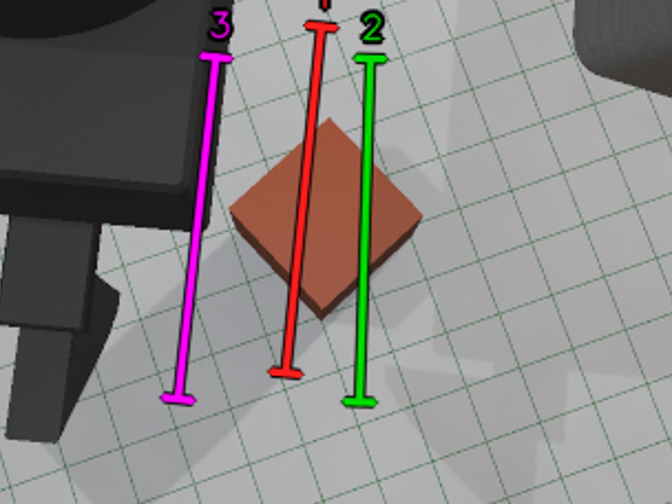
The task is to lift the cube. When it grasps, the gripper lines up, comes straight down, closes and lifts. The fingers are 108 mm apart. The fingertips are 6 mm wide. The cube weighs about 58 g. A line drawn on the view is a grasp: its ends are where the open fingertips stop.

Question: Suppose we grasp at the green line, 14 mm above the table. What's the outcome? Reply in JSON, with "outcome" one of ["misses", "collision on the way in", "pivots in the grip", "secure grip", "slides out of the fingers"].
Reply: {"outcome": "slides out of the fingers"}
